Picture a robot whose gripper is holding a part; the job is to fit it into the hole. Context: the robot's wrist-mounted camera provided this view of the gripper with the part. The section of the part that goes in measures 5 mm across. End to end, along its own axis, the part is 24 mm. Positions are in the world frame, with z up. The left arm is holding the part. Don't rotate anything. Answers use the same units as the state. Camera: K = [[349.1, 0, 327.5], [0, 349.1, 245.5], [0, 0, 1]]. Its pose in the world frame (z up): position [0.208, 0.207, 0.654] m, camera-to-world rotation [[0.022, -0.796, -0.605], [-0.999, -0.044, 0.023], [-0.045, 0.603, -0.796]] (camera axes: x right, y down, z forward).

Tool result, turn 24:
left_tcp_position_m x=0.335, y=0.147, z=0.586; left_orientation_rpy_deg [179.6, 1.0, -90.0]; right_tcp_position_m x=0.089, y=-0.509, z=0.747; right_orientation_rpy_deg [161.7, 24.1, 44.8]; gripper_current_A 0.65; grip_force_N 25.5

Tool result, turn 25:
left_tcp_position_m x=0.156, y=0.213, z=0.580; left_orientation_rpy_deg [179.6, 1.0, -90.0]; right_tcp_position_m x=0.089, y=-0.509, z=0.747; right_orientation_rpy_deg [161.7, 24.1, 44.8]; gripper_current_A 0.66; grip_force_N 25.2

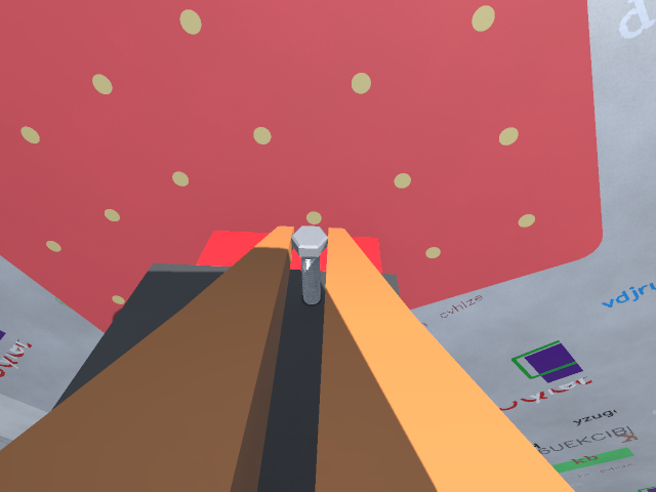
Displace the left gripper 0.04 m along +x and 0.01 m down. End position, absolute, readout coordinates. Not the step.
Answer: x=0.196, y=0.213, z=0.570
